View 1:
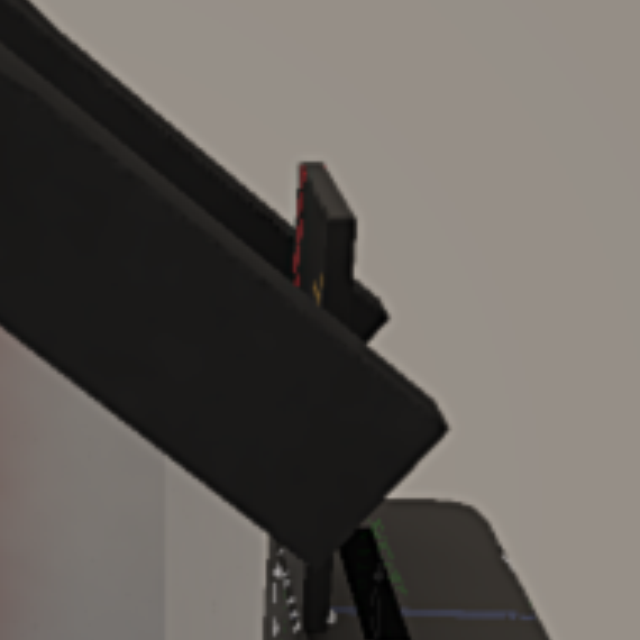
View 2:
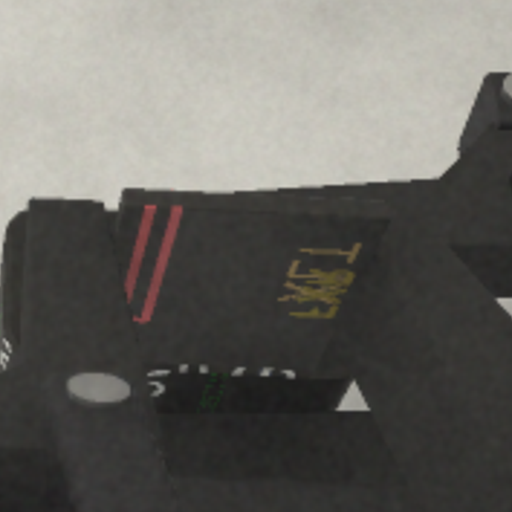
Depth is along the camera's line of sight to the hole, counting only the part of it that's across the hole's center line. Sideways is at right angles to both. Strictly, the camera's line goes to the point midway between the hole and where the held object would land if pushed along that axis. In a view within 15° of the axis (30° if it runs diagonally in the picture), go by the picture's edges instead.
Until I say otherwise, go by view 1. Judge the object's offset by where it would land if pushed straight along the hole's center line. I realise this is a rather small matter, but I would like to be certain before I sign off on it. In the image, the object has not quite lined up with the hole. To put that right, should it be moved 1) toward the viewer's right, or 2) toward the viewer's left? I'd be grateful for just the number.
1
